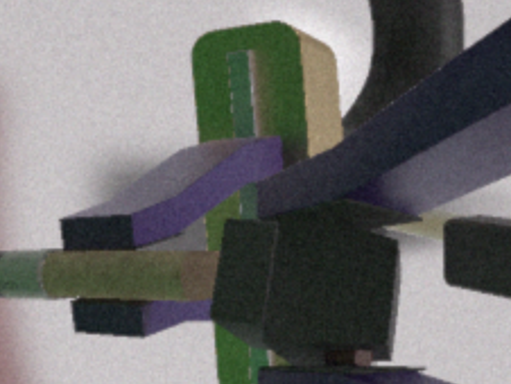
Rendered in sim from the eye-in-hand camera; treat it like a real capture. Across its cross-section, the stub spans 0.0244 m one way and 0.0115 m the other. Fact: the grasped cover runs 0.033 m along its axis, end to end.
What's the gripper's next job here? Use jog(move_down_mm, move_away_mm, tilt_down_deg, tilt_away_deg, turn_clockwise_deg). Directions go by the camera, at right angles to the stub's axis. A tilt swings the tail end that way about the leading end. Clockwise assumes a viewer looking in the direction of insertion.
jog(-2.9, 5.1, -3, -5, -18)

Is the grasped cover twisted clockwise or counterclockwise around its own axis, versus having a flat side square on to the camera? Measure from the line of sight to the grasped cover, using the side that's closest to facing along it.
Clockwise

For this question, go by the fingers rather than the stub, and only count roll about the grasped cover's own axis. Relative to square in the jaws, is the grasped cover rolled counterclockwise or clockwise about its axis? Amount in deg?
10 degrees clockwise
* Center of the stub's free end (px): (206, 275)
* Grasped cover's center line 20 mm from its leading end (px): (333, 298)
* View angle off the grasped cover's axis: 72 degrees
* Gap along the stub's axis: 11 mm
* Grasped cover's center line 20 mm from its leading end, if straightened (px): (331, 293)
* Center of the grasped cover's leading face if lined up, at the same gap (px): (250, 276)
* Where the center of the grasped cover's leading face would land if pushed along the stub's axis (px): (195, 287)
